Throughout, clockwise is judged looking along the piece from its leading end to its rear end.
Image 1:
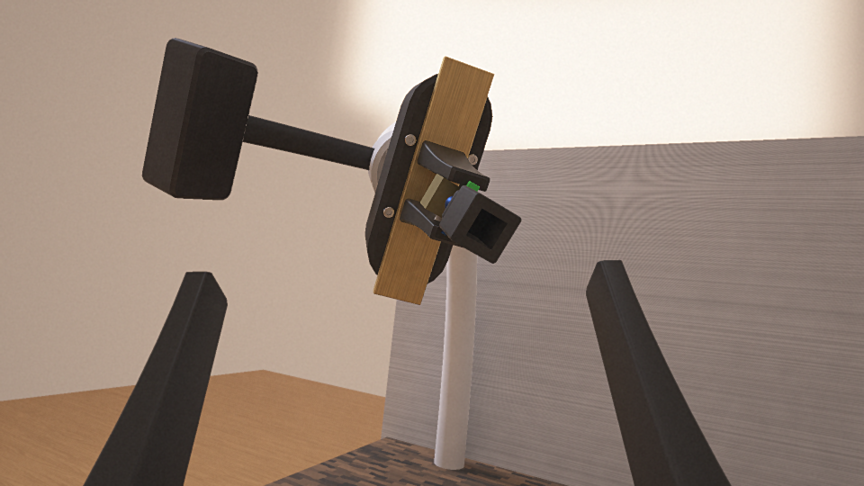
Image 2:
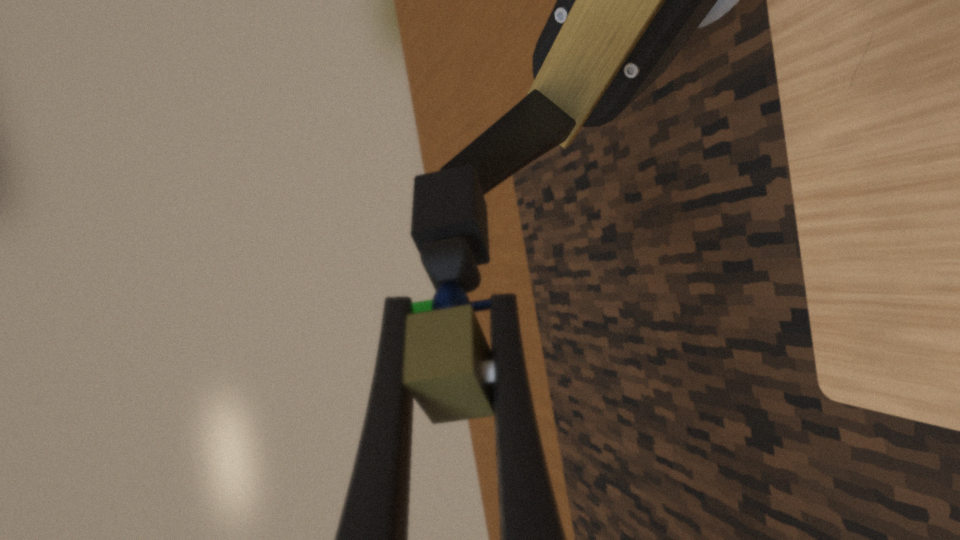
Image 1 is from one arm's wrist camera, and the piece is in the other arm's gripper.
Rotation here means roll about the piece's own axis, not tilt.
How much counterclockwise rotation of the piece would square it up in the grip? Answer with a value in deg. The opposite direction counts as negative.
13

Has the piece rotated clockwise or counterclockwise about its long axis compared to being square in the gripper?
clockwise
